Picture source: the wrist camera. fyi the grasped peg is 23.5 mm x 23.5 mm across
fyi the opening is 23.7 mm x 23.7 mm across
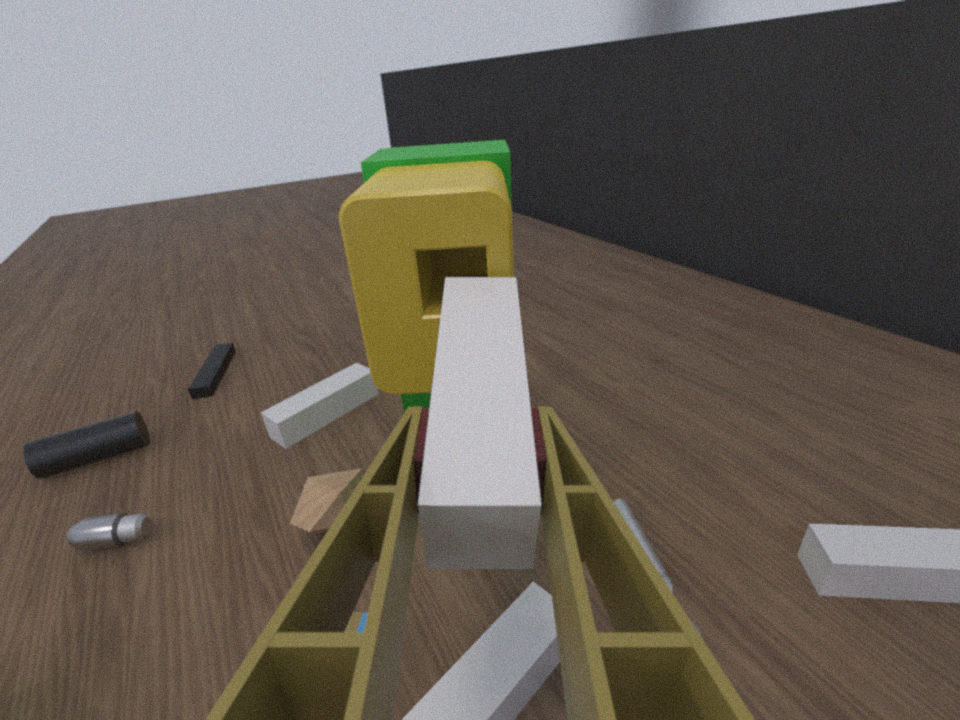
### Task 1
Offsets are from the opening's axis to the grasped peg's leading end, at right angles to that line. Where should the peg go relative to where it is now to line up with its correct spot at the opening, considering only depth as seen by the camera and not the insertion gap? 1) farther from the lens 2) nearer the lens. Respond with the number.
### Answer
2
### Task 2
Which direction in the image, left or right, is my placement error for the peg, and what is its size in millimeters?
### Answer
Right, 10 mm
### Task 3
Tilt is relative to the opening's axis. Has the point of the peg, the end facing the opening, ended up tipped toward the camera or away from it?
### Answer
Toward the camera
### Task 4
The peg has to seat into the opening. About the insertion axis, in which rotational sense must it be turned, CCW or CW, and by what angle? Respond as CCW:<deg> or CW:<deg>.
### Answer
CCW:4
